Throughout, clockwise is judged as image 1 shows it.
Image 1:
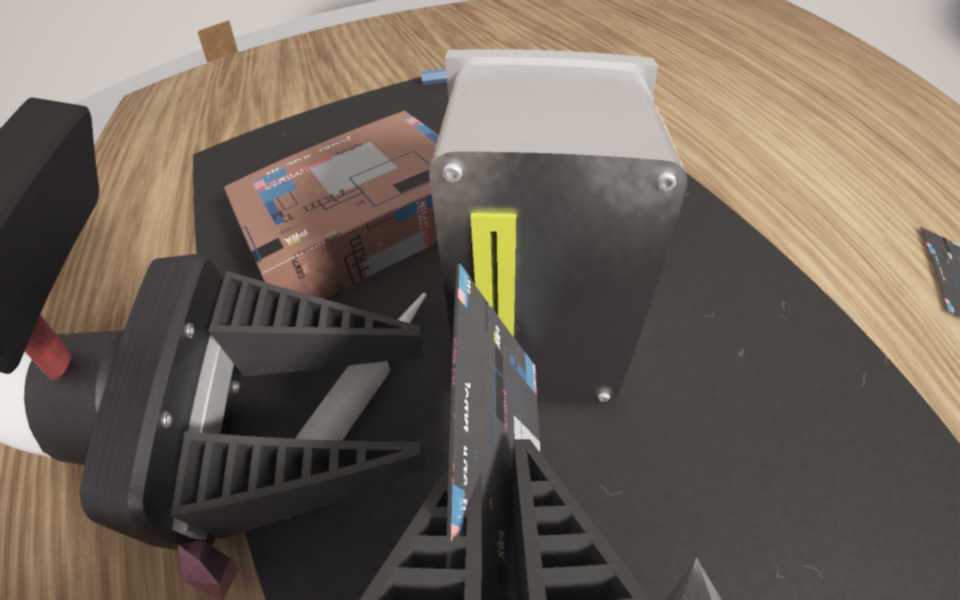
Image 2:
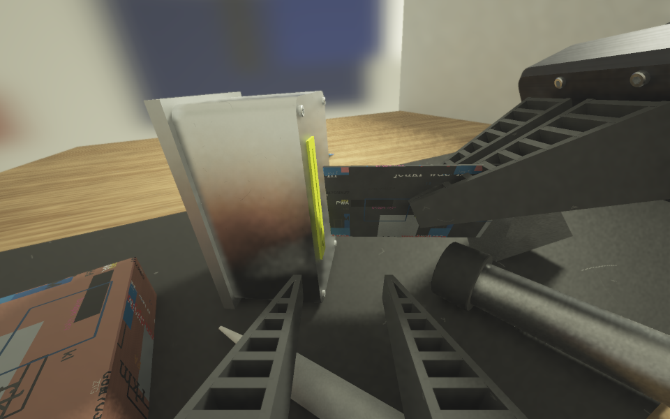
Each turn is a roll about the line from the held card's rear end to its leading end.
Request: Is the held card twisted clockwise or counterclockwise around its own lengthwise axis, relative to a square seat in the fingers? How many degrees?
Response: Counterclockwise, 25 deg
